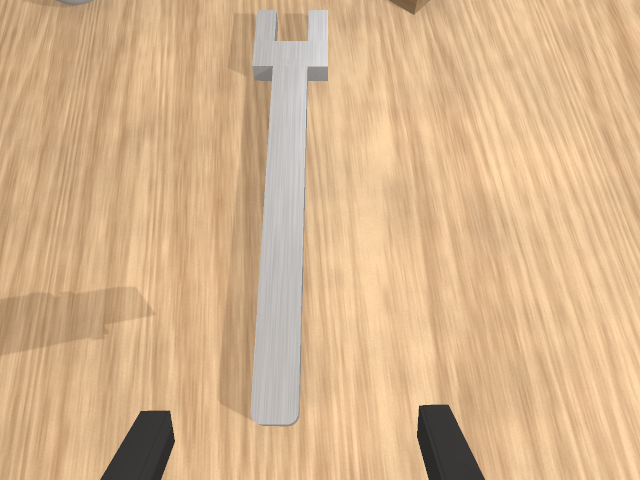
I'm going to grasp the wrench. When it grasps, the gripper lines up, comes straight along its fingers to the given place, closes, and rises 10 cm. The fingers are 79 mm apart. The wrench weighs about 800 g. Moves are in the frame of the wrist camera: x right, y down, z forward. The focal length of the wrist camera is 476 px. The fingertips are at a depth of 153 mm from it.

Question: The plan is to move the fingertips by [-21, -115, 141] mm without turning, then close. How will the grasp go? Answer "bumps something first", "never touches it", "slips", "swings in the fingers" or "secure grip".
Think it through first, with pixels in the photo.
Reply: Open fingertips: [209, 150] and [337, 148]
Their height above the table: 14 mm
Way in: clear.
The fingers overlap it by 6 mm from their tips.
Width at the pads: 22 mm
Once gripped, the pads press on it head-on.
Weight: about 800 g
Center of mass: [286, 163]
The pads can hold that.
Answer: secure grip

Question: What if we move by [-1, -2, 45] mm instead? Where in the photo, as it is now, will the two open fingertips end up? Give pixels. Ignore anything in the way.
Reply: [205, 378] and [394, 374]

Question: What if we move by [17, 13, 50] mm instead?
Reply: [248, 411] and [432, 407]

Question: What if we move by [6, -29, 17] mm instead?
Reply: [205, 326] and [425, 321]
